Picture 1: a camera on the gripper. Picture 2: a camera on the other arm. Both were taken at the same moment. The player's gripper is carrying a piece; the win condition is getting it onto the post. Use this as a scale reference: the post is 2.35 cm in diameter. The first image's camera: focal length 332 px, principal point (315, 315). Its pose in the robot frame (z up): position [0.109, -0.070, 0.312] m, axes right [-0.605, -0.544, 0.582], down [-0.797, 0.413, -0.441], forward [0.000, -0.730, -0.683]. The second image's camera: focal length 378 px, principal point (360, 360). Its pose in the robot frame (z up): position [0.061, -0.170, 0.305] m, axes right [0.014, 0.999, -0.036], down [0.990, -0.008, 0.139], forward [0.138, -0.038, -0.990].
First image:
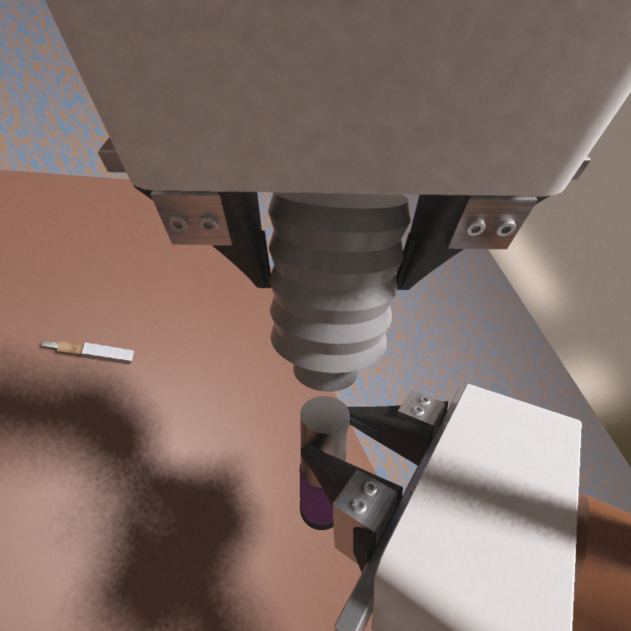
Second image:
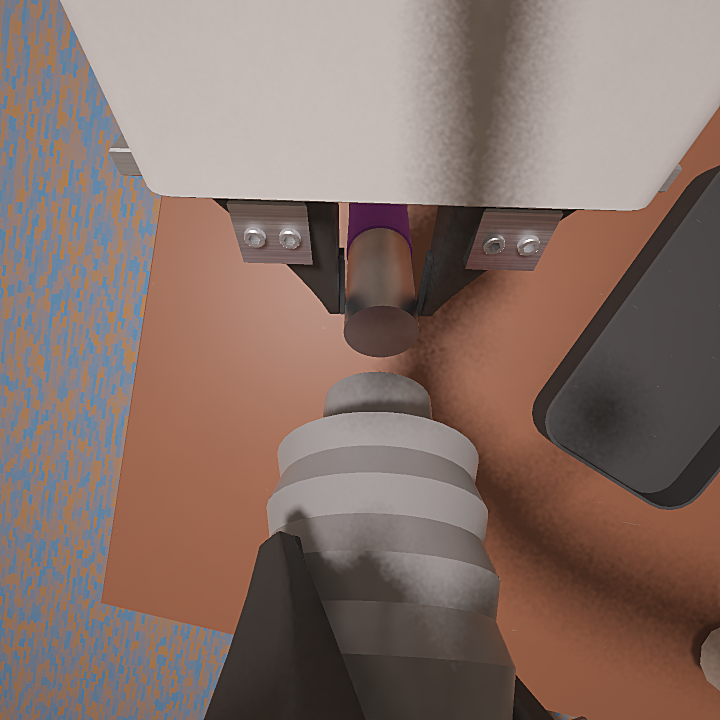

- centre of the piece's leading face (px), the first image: (325, 369)
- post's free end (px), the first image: (324, 413)
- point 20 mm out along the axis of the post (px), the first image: (326, 381)
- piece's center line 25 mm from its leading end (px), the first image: (329, 320)
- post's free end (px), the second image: (381, 333)
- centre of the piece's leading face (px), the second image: (377, 404)
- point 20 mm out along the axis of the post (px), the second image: (382, 386)
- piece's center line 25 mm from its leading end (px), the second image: (376, 494)
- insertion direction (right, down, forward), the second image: [0.02, -0.78, 0.63]
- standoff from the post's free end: 0.025 m
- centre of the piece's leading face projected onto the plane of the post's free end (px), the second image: (376, 336)
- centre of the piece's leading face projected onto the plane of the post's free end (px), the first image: (324, 410)
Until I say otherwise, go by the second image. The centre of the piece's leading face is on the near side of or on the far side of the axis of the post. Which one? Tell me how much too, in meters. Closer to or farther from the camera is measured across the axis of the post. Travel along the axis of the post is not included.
0.001 m to the far side
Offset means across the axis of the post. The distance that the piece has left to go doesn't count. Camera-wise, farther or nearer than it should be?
Farther
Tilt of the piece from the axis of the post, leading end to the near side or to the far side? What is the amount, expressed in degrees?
2° to the far side
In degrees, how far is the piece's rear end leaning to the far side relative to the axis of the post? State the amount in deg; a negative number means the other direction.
-2
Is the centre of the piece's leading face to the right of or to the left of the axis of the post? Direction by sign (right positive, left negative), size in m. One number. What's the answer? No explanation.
-0.002
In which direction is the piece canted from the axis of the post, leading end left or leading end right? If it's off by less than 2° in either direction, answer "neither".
neither
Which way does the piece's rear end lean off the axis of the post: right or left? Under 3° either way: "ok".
ok
